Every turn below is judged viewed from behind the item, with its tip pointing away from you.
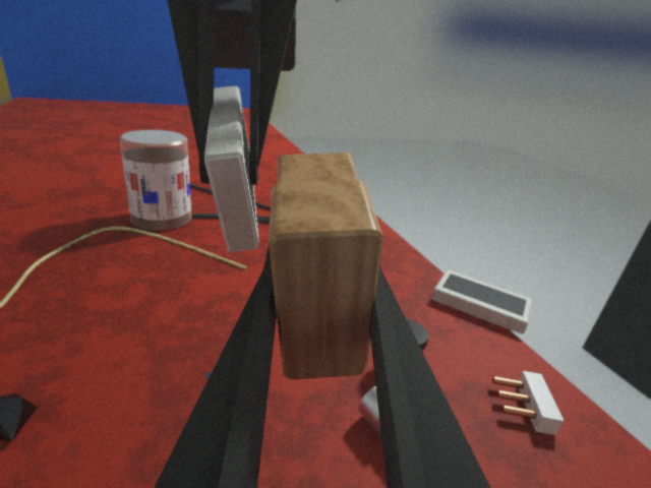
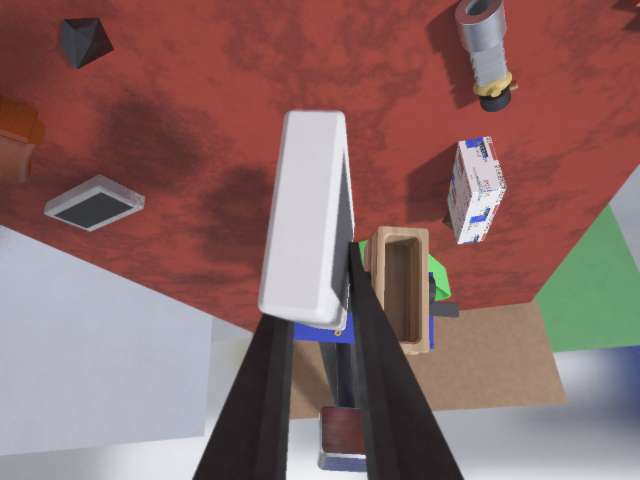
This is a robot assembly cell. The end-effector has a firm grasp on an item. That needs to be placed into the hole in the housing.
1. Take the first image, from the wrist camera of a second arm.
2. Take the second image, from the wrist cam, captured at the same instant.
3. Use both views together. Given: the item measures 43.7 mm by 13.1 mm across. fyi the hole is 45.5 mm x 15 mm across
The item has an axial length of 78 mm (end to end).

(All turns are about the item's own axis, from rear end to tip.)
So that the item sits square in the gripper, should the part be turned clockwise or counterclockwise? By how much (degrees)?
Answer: counterclockwise, 7°

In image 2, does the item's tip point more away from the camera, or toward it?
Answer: away

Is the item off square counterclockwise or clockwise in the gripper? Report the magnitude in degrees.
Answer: clockwise, 7°
